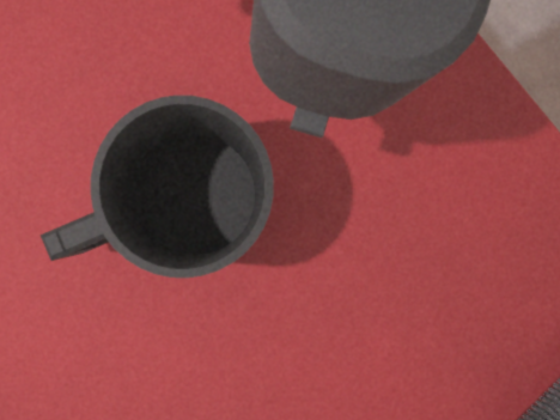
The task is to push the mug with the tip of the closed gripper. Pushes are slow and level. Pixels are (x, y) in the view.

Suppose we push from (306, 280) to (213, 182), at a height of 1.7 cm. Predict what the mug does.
It slides, and turns counterclockwise by about 35° (seen from above).
